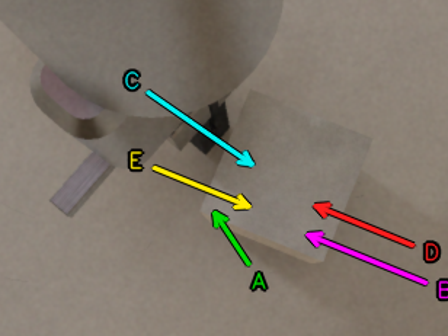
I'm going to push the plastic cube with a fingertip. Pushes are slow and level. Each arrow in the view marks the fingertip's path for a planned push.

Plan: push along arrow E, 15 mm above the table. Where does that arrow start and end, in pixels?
From (154, 167) to (248, 206)

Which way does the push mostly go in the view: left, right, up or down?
right

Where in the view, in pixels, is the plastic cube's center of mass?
(283, 184)

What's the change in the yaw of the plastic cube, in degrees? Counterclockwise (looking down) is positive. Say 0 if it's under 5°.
16
